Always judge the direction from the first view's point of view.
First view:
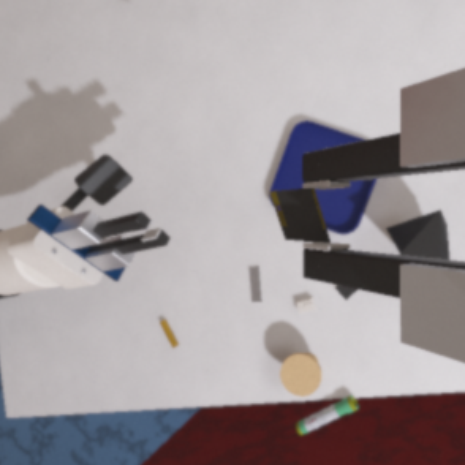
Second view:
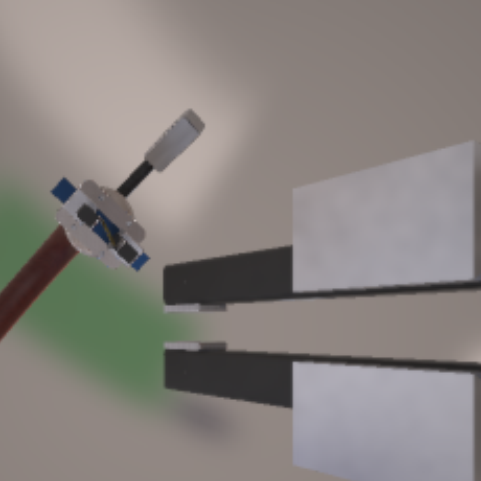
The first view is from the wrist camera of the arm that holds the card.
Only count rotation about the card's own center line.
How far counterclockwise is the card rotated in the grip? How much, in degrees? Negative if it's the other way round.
21.5
